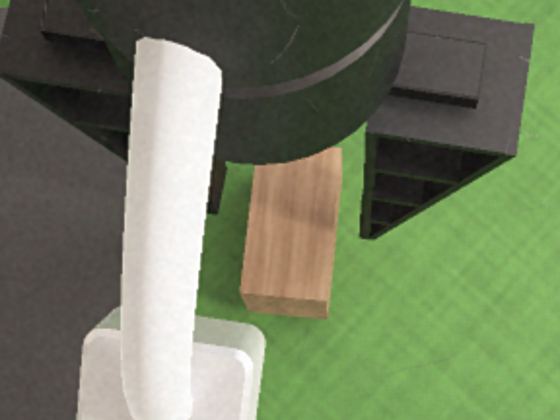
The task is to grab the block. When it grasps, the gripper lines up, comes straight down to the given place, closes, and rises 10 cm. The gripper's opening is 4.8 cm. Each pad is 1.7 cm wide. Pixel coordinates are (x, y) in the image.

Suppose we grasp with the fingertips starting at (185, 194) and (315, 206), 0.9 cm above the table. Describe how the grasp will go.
A finger hits the block on the way in.
